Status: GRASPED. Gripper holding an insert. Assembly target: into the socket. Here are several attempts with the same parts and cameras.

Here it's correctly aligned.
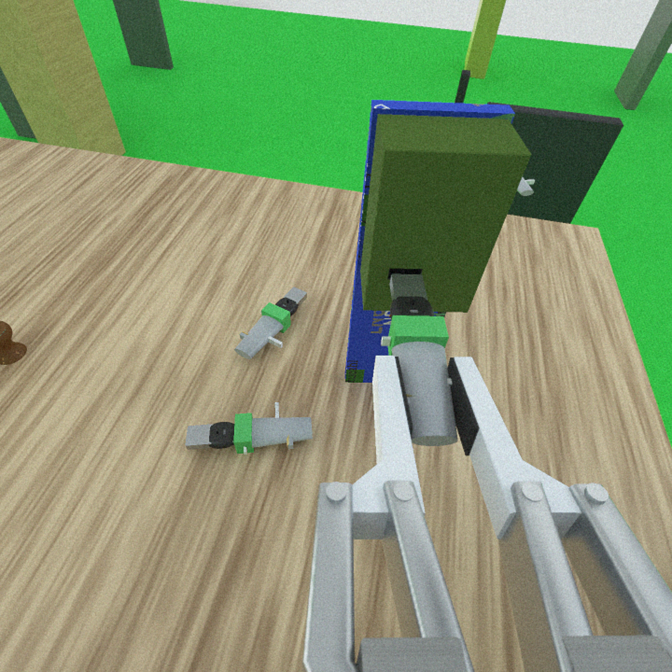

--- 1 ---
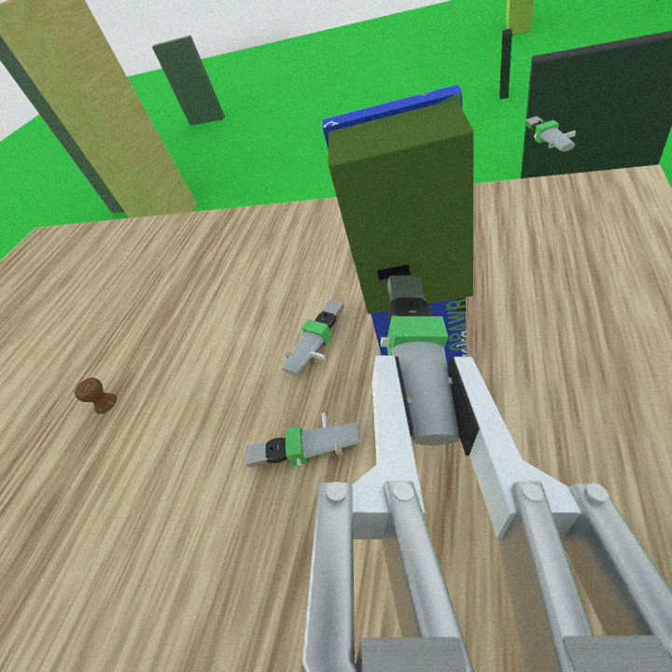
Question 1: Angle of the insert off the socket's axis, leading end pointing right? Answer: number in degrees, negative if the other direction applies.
-1
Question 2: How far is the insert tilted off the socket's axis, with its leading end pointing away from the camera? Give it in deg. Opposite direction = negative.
0
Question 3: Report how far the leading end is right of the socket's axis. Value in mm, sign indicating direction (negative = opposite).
3.3
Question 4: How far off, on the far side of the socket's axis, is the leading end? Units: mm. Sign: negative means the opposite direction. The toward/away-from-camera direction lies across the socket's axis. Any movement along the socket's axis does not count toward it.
0.0
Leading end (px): (403, 280)

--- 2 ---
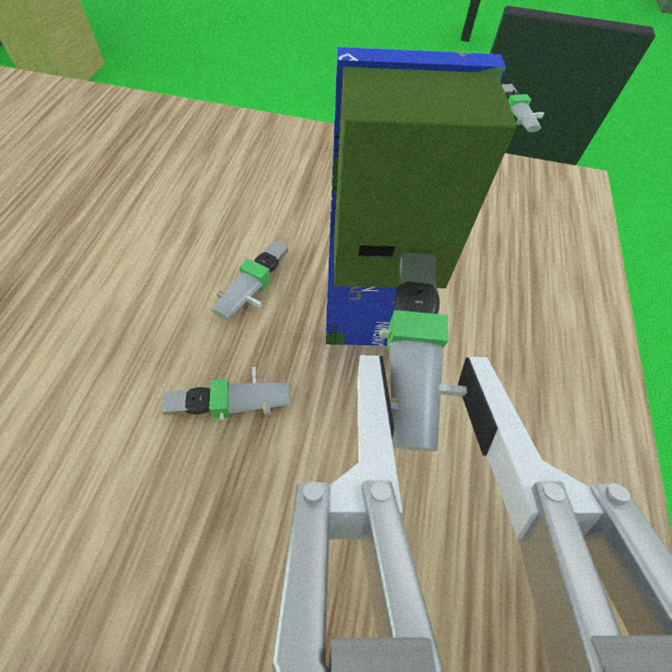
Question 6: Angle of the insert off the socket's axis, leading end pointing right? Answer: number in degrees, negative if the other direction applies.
7
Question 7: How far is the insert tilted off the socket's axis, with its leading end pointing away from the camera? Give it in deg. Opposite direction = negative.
-6
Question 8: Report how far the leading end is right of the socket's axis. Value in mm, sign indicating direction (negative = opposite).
14.8
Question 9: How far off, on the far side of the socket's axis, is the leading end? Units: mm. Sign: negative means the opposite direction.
4.9
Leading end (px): (417, 256)

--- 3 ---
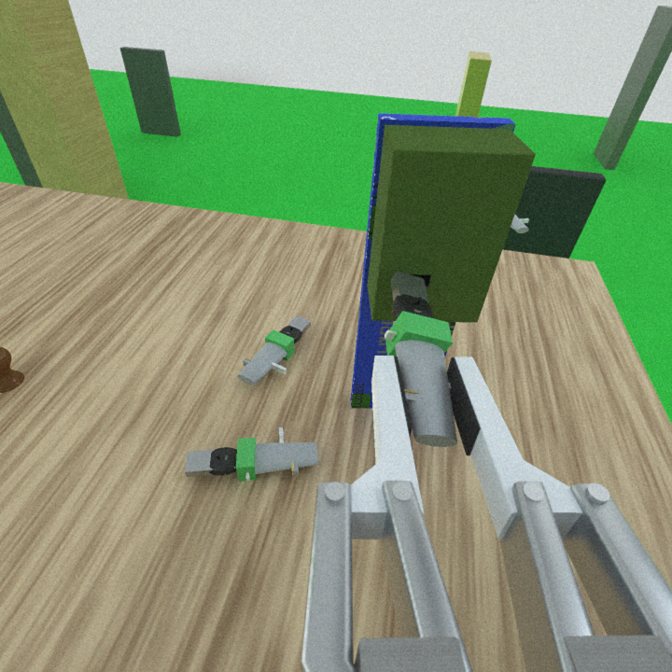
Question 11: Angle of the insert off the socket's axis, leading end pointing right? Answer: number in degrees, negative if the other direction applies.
3
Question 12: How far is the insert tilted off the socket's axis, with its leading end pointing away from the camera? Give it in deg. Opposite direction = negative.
-7
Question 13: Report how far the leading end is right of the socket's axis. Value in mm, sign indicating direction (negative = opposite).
-2.4
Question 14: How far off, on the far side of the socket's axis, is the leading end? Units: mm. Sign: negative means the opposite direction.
-2.4
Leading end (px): (406, 278)

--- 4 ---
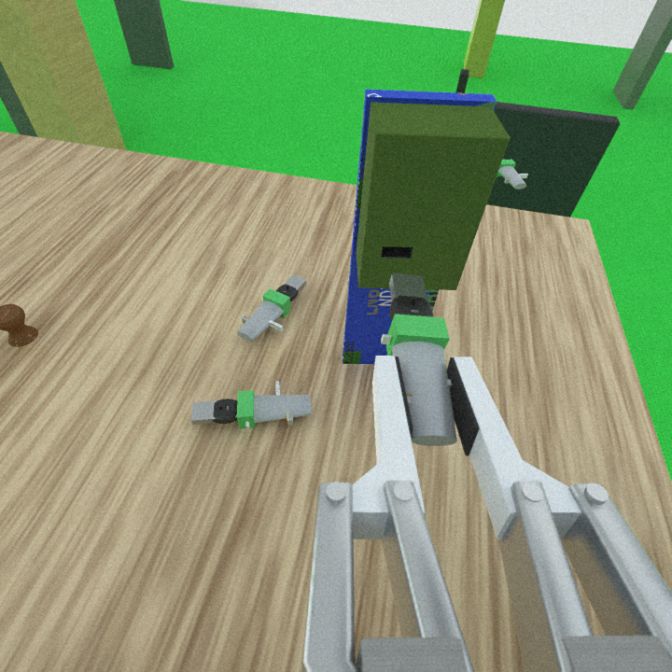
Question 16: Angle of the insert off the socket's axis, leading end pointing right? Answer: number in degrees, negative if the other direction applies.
0
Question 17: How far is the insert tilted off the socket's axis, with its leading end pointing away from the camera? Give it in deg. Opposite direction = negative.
0
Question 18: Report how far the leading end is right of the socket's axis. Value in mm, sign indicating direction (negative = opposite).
1.7
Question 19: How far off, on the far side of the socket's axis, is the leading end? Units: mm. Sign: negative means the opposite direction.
-2.0
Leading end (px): (405, 278)

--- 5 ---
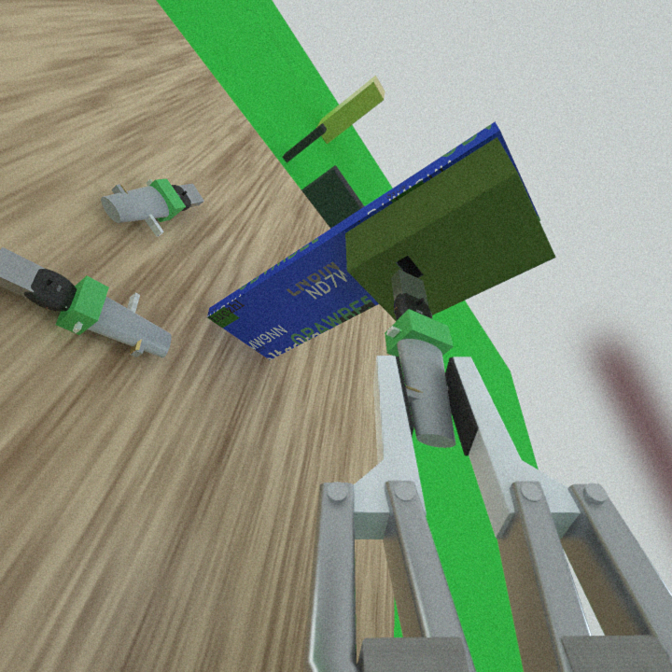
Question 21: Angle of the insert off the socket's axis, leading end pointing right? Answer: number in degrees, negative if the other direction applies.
0
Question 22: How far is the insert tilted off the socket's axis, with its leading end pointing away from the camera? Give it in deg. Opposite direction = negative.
0
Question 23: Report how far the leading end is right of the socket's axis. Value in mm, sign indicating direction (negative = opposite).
-1.8
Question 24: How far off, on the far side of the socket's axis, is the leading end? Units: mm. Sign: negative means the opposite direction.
-3.0
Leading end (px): (407, 278)

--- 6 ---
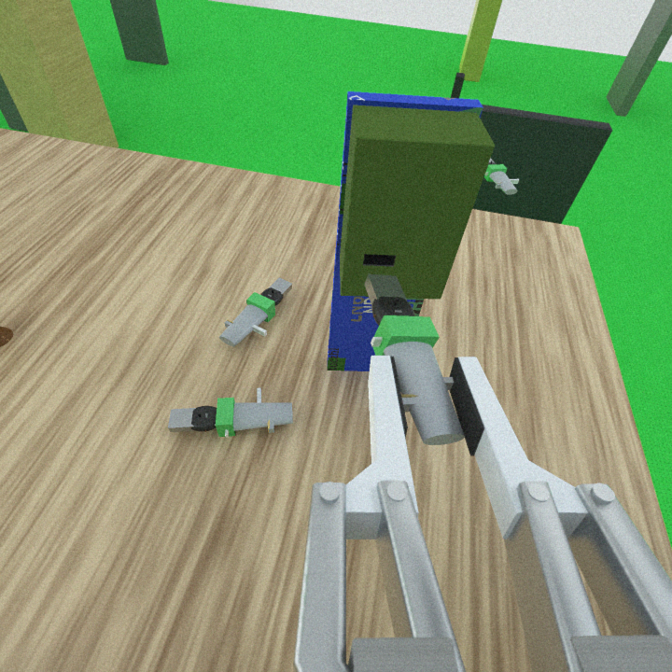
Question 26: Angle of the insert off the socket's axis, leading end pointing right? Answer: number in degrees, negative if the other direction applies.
-11
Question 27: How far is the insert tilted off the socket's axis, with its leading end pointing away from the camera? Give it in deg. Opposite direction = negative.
-2
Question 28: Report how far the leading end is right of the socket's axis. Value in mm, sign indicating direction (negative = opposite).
-0.6
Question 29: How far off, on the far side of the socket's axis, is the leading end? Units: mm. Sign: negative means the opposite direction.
-1.6
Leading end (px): (380, 279)

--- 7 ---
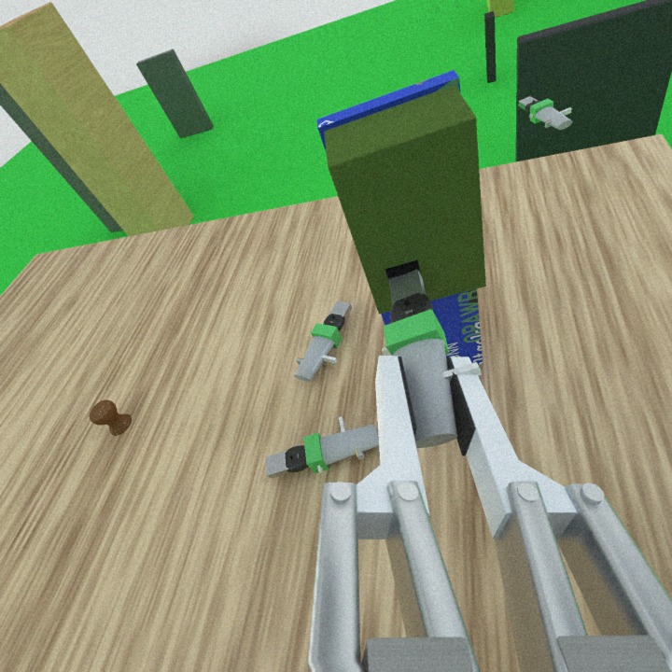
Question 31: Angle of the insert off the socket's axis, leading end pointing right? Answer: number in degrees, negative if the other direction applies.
3
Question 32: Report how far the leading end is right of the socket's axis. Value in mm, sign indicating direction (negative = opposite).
0.1
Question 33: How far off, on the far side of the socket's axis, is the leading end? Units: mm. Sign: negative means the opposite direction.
2.5
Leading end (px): (405, 278)
